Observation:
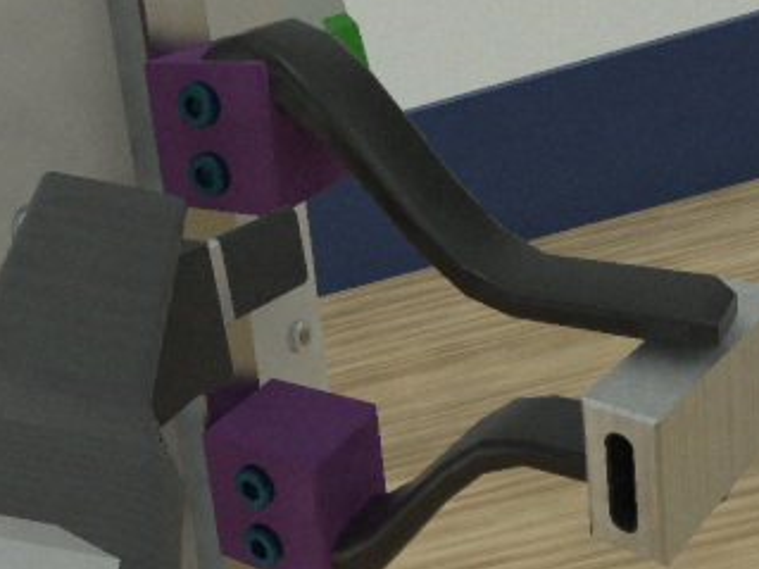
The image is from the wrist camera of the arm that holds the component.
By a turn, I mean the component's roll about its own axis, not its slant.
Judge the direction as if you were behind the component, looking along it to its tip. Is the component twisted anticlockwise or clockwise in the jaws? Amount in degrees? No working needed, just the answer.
32 deg anticlockwise
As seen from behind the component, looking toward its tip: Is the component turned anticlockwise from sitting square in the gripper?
Yes
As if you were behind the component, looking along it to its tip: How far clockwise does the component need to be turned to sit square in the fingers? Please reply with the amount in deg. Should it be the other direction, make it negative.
32
